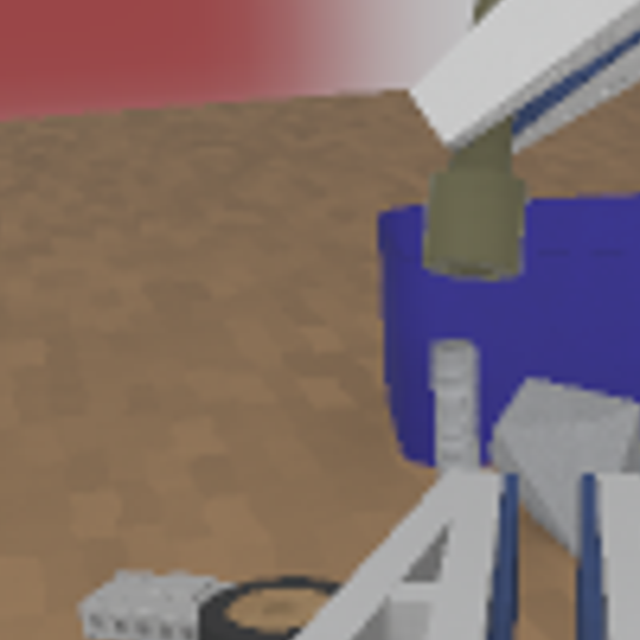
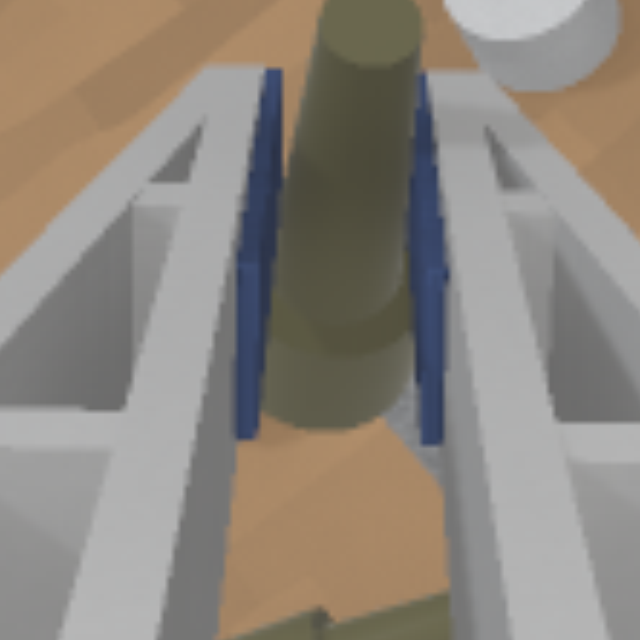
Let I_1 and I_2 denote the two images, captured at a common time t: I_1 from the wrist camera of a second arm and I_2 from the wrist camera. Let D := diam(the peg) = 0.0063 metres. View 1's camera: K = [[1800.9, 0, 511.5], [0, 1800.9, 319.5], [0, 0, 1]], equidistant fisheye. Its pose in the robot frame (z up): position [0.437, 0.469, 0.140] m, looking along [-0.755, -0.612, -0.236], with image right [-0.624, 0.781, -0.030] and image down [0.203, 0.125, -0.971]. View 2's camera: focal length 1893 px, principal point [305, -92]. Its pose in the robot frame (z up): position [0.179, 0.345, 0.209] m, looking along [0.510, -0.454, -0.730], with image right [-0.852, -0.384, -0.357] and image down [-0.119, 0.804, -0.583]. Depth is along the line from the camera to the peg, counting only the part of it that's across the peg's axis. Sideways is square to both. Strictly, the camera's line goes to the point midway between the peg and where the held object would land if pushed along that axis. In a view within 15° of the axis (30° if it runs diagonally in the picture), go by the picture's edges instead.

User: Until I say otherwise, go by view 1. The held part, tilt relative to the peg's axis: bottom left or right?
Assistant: Left

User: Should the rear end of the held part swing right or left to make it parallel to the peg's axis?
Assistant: Left

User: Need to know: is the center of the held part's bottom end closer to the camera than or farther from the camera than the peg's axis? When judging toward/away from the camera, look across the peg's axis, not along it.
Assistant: Closer

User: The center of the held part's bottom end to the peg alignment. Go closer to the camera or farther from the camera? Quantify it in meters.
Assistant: Farther, 0.002 m

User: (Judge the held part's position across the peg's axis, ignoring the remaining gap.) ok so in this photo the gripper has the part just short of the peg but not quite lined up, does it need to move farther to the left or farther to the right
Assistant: farther to the left

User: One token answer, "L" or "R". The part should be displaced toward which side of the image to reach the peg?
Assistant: L

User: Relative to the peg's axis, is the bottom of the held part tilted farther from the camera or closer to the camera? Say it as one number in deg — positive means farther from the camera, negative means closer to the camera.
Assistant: -23
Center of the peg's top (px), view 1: [453, 345]
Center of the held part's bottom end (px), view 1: [470, 270]
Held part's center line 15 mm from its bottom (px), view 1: [480, 168]
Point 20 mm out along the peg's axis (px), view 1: [448, 209]
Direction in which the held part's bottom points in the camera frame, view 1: [-0.09, 0.98, -0.16]
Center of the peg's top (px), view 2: [386, 361]
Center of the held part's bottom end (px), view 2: [322, 342]
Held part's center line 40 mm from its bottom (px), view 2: [367, 50]
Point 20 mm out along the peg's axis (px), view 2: [295, 249]
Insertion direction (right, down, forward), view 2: [0.36, 0.58, 0.73]
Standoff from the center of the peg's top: 0.011 m
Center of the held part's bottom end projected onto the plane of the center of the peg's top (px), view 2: [373, 402]
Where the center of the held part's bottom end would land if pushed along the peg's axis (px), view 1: [472, 348]

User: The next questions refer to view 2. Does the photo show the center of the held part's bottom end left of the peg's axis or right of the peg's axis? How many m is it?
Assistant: Left, 0.003 m

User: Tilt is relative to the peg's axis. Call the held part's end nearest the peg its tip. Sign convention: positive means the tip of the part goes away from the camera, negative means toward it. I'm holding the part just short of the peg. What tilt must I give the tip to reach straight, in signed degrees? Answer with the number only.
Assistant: -15

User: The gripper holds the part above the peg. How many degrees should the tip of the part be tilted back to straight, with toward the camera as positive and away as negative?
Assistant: +15°
